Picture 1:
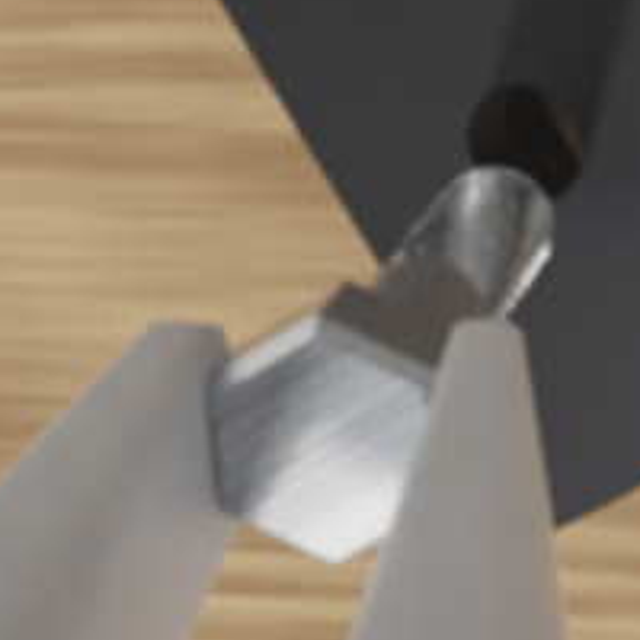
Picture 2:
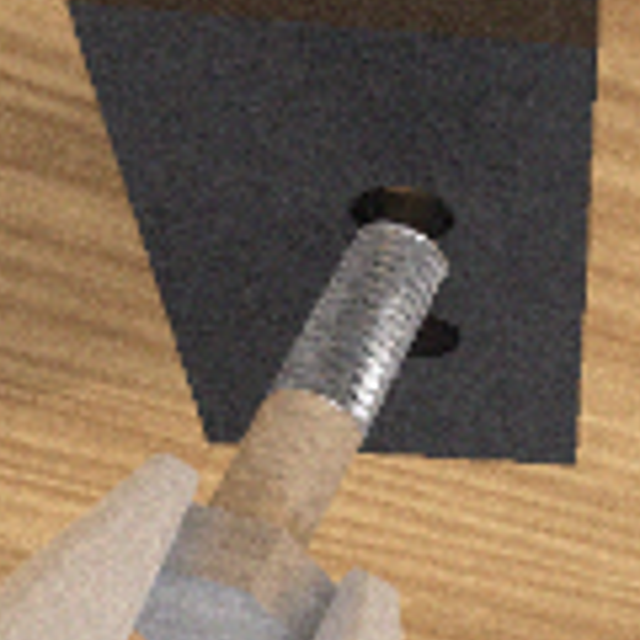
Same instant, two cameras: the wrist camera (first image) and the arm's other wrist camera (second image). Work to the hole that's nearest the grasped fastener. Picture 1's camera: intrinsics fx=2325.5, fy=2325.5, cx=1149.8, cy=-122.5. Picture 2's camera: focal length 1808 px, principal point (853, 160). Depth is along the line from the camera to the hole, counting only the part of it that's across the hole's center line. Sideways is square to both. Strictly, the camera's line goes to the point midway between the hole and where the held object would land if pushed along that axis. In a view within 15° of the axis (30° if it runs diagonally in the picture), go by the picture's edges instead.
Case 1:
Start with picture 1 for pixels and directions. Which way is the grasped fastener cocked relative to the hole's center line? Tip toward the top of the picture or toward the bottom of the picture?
Up

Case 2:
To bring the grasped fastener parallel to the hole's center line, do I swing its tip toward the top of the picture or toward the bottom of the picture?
Down

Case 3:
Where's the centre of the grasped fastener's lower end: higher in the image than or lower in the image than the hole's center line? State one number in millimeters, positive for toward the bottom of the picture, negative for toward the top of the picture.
3.4

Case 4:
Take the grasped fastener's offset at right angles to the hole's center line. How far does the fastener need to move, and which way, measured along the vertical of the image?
3.4 mm toward the top

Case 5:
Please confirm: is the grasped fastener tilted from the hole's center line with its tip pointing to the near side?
No
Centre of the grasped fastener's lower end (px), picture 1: (497, 220)
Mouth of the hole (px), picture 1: (524, 145)
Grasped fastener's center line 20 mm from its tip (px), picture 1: (410, 334)
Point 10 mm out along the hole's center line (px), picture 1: (446, 191)
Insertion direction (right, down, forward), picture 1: [0.25, -0.19, 0.95]
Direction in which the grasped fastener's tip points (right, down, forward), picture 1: [-0.02, -0.19, 0.98]
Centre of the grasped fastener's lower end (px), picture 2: (401, 253)
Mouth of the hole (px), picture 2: (402, 215)
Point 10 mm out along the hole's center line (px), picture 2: (386, 317)
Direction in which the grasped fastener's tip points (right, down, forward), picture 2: [0.21, -0.69, 0.69]
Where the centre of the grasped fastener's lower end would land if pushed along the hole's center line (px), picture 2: (411, 194)
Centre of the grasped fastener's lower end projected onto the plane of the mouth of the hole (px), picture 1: (540, 193)
